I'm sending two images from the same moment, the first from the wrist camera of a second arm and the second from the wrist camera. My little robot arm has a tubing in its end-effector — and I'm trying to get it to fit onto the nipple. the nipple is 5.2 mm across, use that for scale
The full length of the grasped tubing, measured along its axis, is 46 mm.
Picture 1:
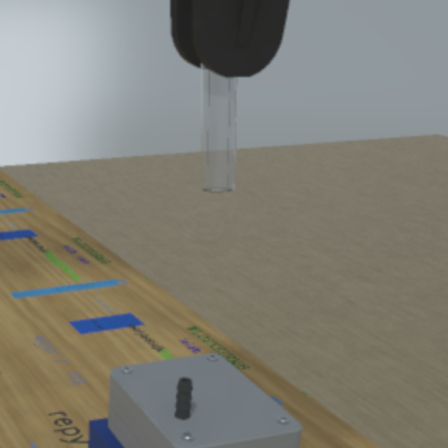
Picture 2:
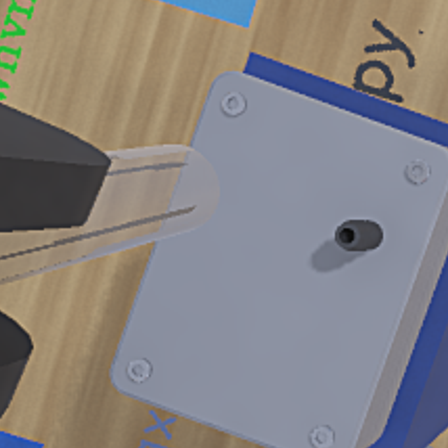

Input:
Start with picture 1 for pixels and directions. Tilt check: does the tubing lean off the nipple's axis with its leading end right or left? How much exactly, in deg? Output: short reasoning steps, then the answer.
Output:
Leading end at (217, 189)
20 mm back along its center line: (218, 115)
If it were straight, that would be at (224, 116)
The difference has a component of 5.4 px left
At about 3.72 px/mm, that's 5.4 / 3.72 = 1.5 mm
Its back end leans asin(1.5 / 20) = 4° that way, so its leading end points right
So: 4° right
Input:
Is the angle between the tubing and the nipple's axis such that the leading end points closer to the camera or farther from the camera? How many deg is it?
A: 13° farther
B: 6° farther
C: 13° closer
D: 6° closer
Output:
D
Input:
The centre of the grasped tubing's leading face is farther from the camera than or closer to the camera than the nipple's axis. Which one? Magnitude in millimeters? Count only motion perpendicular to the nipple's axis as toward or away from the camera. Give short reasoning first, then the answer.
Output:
Picture 1: leading end at (217, 189), nipple at (185, 380)
Picture 2: leading end at (177, 188), nipple at (347, 235)
Let g be the gap along the axis, d the offset away from picture 1's camera, and s the offset to the right in picture 1
s ≈ 4.6 mm
In picture 1 it looks 53.8 mm out along the axis: 0.9 g + 0.44 d = 53.8
In picture 2 it looks -5.4 mm across the axis (down is positive): 0.65 d - 0.76 s = -5.4
Solving: g = 61.2 mm, d = -2.9 mm
So: 2.9 mm closer
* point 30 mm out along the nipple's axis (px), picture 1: (192, 290)
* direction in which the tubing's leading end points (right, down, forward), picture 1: [0.03, 0.94, 0.34]
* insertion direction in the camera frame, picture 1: [-0.03, 0.89, 0.45]
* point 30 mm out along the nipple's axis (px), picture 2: (284, 237)
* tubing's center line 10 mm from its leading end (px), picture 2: (130, 197)
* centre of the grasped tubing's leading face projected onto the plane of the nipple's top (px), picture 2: (342, 202)
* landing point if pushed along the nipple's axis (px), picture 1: (199, 385)
